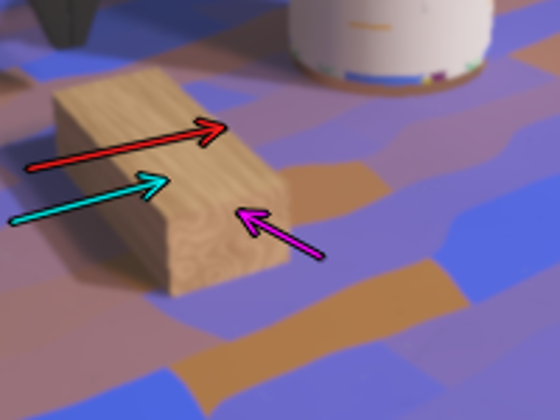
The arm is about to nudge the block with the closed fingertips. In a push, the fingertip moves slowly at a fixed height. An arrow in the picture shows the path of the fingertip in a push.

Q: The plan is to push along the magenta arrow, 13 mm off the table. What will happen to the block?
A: It slides along with almost no turn.
